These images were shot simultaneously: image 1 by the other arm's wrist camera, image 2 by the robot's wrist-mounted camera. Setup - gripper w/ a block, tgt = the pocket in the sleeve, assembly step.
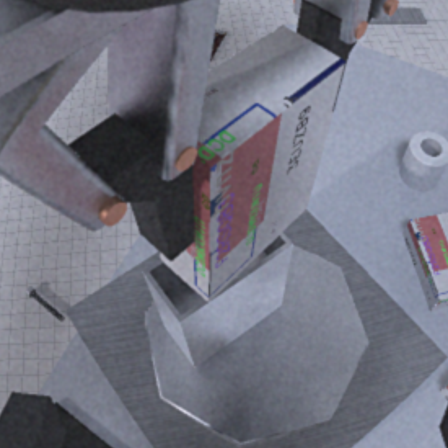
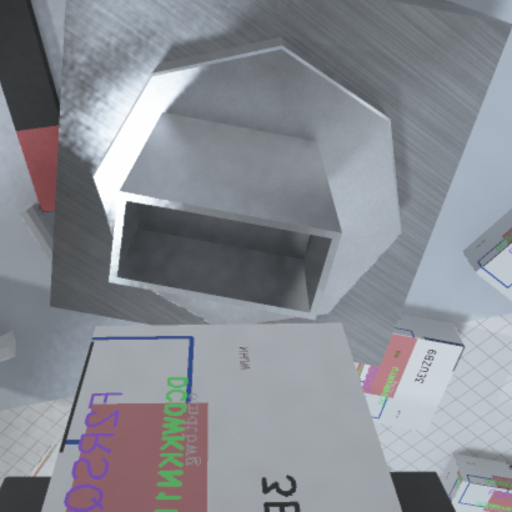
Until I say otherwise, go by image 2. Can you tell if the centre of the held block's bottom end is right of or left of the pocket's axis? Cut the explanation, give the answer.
right
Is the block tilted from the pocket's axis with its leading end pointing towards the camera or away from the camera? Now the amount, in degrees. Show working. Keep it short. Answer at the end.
If it were straight, the block would be seen about 41° from end-on
It's seen about 42° from end-on
Its tail end leans 42 - 41 = 1° away from the camera, so its leading end points towards the camera
=> towards, 1 deg
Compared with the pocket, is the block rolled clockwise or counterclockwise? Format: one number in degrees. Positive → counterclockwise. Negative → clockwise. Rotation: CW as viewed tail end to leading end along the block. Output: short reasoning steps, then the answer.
Across its leading end, its midline runs from (101, 365) to (336, 362)
Matched to the pocket, that would run from (101, 348) to (333, 379)
So it's rolled about 11° counterclockwise
=> 11
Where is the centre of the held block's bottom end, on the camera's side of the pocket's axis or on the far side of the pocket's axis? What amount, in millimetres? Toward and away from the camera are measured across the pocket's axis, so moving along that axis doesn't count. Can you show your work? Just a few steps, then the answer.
Image 2: leading end at (219, 364), pocket at (221, 258)
Image 1: leading end at (237, 233), pocket at (218, 257)
Let g be the gap along the axis, d the offset away from image 2's camera, and s the offset to the right in image 2
s ≈ 1.8 mm
In image 2 it looks 19.1 mm out along the axis: 0.51 g + 0.86 d - 0.01 s = 19.1
In image 1 it looks 6.4 mm out along the axis: 0.45 g - 0.72 d + 0.53 s = 6.4
Solving: g = 24.5 mm, d = 7.7 mm
=> far side, 7.7 mm
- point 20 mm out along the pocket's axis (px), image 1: (215, 228)
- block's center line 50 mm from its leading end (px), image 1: (249, 109)
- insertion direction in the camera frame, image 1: [-0.01, 0.57, 0.82]
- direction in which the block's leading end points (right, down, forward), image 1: [-0.07, 0.61, 0.79]
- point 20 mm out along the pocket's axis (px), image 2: (214, 314)
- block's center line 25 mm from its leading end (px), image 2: (220, 484)
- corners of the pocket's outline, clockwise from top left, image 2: (125, 200), (332, 238), (309, 312), (116, 277)
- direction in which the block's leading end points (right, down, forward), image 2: [-0.01, -0.45, 0.89]
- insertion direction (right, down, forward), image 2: [0.07, -0.44, 0.90]
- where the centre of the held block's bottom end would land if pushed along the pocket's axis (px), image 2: (226, 289)
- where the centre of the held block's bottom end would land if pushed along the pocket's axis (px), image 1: (237, 269)
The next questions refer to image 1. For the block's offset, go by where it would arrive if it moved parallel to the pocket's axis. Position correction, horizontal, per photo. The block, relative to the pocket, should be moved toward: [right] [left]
Left
